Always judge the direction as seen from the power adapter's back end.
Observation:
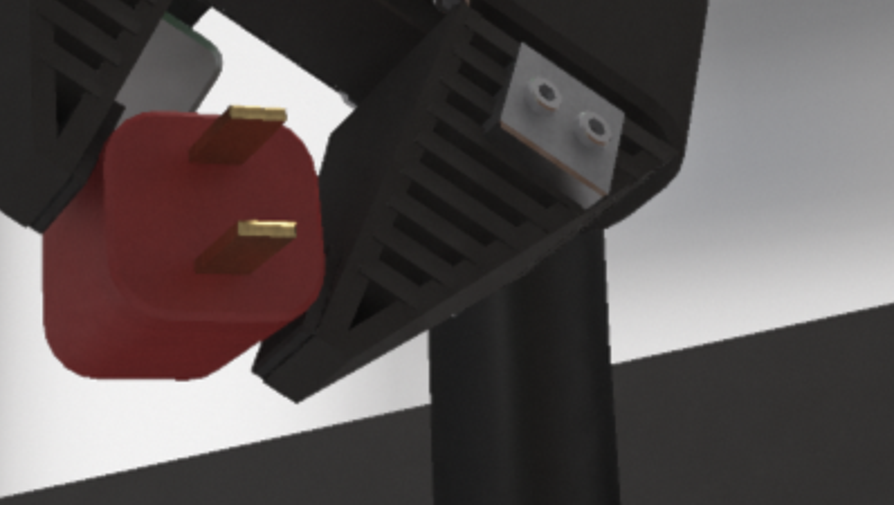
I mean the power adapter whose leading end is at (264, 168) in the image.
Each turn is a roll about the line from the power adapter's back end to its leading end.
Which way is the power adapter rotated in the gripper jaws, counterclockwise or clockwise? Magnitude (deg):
clockwise, 31°
